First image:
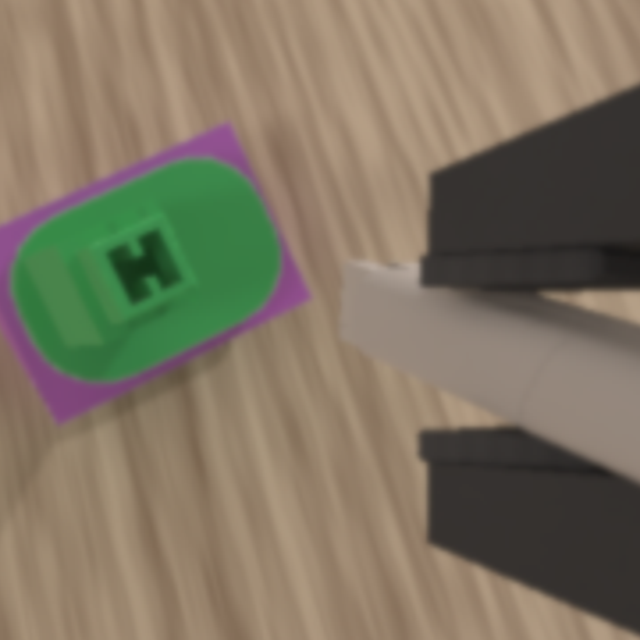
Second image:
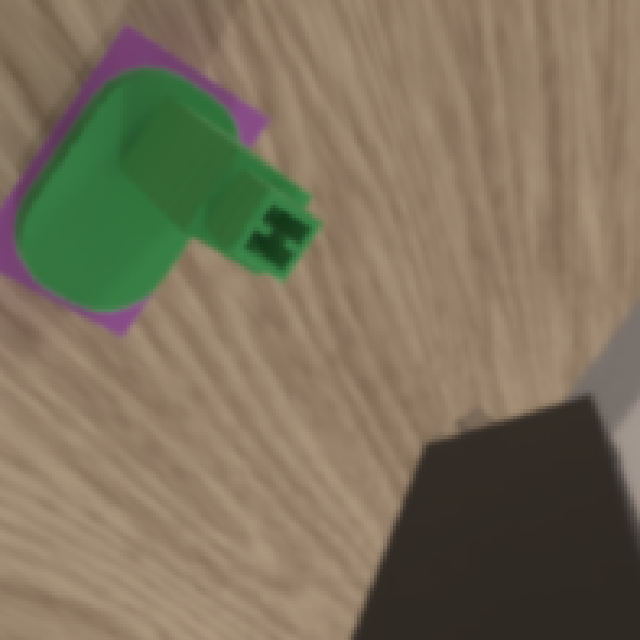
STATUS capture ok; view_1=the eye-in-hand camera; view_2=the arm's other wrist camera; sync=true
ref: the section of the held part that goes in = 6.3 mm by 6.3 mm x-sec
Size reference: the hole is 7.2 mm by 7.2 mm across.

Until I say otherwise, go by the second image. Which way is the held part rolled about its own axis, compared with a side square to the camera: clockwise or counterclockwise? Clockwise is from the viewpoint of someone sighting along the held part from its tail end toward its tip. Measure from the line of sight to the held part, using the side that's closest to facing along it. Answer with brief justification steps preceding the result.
Across its tip, its midline runs from [439, 455] to [475, 431]
Square to the camera, that would run from [442, 459] to [472, 427]
So it's rolled about 14° clockwise
=> Clockwise

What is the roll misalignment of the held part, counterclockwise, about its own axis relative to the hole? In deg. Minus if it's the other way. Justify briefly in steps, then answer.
Across its tip, its midline runs from [439, 455] to [475, 431]
Matched to the hole, that would run from [445, 461] to [469, 424]
So it's rolled about 27° clockwise
=> -27

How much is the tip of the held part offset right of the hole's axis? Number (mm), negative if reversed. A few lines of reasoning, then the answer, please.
Tip at [457, 443], hole at [277, 237]
Gap along the axis ≈ 66.2 mm
Pushed straight in, it lands at [222, 227]
Its miss has a component of 55.7 px left
Scale that way ≈ 7.12 px/mm
Offset = 55.7 / 7.12 = 7.8 mm
=> -7.8

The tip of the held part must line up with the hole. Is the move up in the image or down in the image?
Down

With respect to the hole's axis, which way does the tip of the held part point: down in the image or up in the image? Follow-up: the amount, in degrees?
Unclear from this view: somewhere between 3 deg up and 31 deg down. I'd look again from closer, or from another side.
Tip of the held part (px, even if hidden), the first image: [367, 296]
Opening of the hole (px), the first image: [145, 266]
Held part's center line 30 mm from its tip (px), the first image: [540, 360]
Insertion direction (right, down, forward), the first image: [-0.33, -0.01, 0.95]
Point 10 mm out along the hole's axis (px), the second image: [306, 261]
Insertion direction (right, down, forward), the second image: [-0.47, -0.26, 0.85]
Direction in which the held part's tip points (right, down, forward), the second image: [-0.34, -0.15, 0.93]
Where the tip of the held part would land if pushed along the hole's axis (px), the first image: [192, 315]
